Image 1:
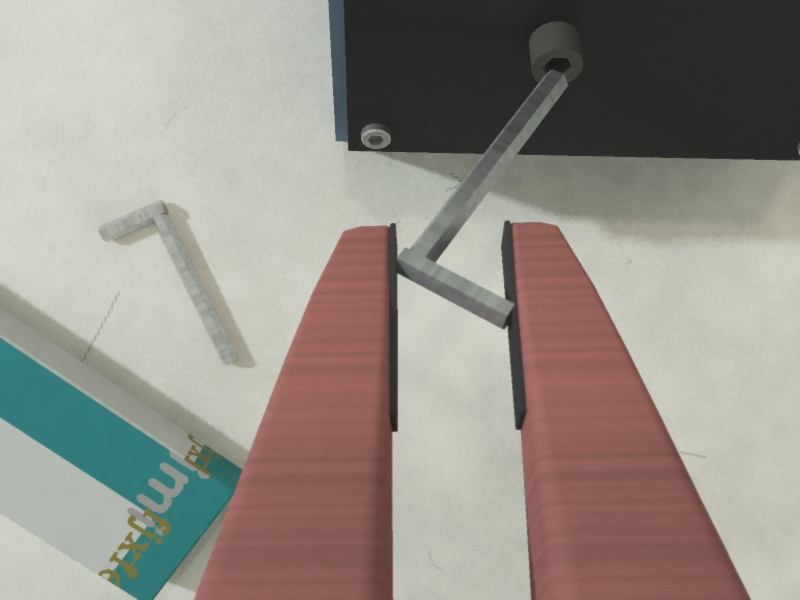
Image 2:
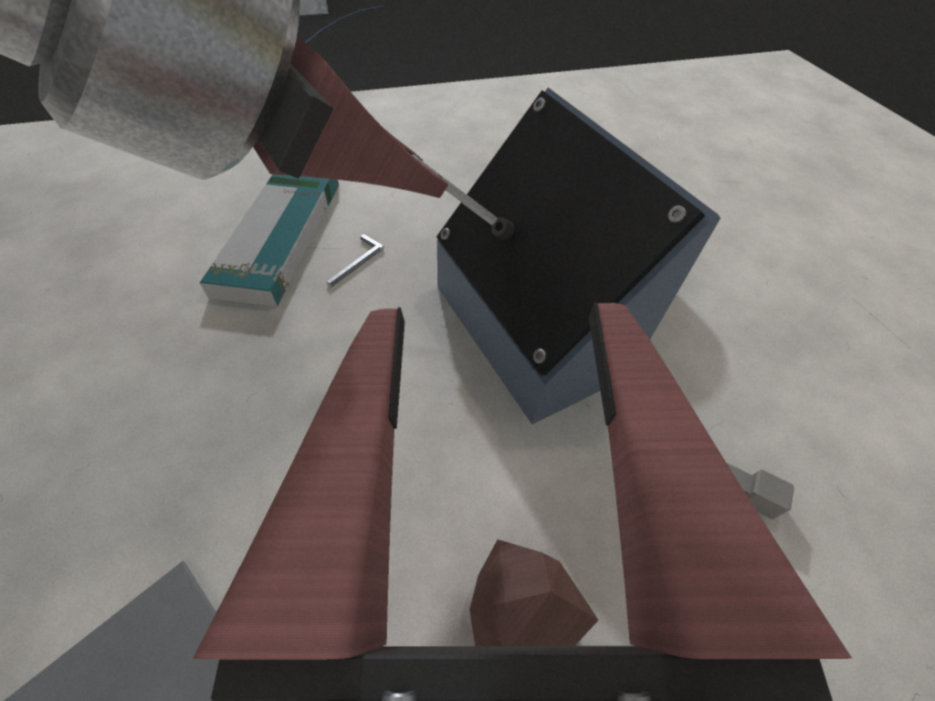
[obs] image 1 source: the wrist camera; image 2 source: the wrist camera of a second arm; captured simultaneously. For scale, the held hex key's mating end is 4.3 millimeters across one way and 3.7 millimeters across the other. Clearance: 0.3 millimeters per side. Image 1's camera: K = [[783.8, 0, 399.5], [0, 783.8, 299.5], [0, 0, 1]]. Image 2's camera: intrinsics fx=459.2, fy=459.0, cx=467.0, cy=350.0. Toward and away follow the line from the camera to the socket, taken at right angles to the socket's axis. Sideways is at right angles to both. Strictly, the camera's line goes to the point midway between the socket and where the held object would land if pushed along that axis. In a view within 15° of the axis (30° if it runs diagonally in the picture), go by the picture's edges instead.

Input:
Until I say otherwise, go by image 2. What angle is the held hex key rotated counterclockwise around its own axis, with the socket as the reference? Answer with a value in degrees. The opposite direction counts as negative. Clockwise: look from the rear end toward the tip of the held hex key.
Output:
4
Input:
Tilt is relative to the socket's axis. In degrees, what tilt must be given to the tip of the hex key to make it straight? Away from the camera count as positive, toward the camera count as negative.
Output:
+32°
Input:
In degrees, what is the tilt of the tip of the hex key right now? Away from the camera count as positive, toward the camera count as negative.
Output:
-32°
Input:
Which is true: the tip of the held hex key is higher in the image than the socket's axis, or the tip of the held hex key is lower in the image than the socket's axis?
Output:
higher
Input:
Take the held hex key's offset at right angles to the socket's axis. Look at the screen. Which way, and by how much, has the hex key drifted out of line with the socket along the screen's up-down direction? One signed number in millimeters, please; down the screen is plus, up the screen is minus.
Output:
-0.9 mm
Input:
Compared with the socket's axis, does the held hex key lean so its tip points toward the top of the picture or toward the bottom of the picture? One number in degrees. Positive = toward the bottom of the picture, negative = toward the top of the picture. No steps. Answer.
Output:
8
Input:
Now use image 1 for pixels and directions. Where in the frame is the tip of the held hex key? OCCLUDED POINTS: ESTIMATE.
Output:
x=557, y=79
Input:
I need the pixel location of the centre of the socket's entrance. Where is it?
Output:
x=557, y=67
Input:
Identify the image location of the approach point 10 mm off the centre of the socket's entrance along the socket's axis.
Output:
x=563, y=114
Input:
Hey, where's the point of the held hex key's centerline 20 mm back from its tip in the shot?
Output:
x=495, y=159
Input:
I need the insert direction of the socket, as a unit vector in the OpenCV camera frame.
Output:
[0.00, -0.88, 0.48]
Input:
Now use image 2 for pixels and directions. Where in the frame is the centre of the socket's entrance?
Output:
x=498, y=226
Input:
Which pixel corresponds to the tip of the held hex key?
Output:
x=494, y=221
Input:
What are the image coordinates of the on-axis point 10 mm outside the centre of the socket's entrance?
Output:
x=485, y=218
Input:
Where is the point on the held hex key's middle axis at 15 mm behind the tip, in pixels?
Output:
x=467, y=201
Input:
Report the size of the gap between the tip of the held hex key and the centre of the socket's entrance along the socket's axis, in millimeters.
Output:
3.4
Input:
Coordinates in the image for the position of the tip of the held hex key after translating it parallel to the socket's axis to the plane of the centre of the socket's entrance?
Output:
x=499, y=224
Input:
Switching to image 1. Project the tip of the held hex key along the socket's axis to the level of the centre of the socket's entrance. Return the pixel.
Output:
x=555, y=64
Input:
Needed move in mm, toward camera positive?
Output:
-0.9 mm
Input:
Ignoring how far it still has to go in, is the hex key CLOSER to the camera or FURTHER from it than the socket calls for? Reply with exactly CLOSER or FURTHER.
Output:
CLOSER
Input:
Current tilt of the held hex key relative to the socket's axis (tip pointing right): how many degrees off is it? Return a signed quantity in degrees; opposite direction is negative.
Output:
31
